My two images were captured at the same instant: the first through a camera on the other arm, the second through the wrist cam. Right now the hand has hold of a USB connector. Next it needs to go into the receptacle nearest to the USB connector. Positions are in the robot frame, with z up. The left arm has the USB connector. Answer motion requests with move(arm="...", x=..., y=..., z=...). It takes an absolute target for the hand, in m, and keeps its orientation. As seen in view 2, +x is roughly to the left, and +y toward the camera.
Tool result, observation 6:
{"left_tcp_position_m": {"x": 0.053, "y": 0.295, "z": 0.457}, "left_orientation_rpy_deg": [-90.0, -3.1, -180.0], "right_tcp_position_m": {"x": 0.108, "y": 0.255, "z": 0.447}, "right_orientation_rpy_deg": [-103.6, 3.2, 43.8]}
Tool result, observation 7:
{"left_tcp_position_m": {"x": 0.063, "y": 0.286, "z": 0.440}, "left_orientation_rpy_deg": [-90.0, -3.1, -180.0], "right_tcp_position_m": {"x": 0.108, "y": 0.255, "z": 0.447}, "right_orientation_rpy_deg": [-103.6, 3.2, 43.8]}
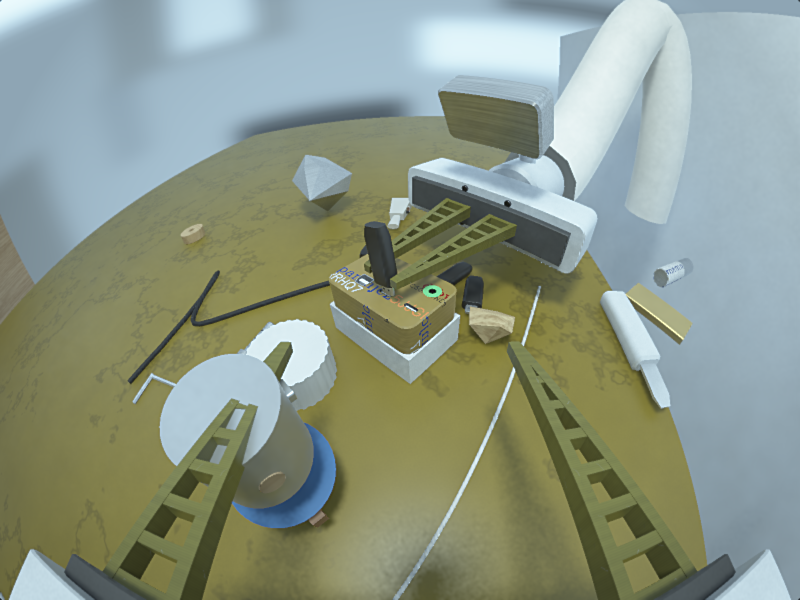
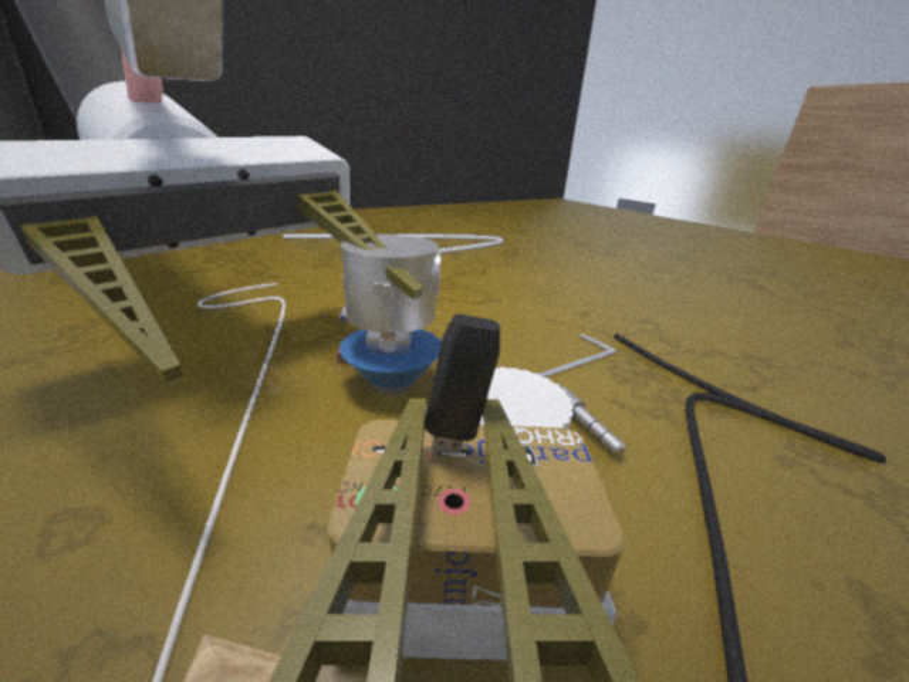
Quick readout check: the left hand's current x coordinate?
0.063 m
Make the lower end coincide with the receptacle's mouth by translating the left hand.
move(arm="left", x=0.061, y=0.286, z=0.439)
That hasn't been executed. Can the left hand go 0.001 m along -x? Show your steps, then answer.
Now at {"x": 0.063, "y": 0.286, "z": 0.440}
Move by {"x": -0.001, "y": 0.000, "z": 0.000}
x: 0.063 - 0.001 = 0.062
y: 0.286 + 0.000 = 0.286
z: 0.440 + 0.000 = 0.440
=> move(arm="left", x=0.062, y=0.286, z=0.440)
